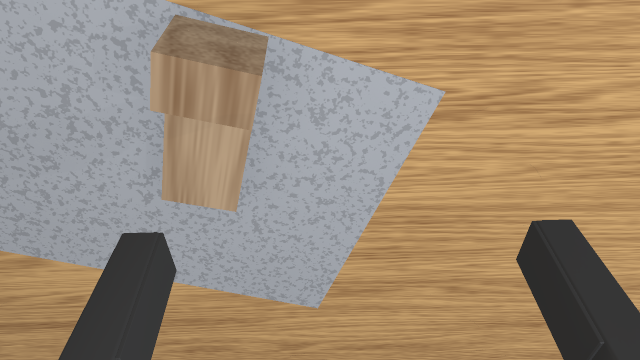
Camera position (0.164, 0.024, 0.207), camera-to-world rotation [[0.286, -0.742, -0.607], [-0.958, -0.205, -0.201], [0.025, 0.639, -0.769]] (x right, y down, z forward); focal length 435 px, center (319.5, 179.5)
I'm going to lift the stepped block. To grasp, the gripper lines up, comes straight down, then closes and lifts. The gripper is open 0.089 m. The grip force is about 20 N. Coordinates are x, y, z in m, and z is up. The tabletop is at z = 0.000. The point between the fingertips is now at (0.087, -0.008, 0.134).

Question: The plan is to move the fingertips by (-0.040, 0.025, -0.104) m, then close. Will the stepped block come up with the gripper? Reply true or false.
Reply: false

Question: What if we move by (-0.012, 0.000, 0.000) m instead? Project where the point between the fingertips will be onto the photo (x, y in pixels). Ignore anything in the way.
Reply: (332, 275)

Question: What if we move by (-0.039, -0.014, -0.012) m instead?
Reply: (346, 301)

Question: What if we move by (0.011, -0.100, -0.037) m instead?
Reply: (620, 196)

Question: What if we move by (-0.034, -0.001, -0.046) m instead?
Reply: (312, 212)
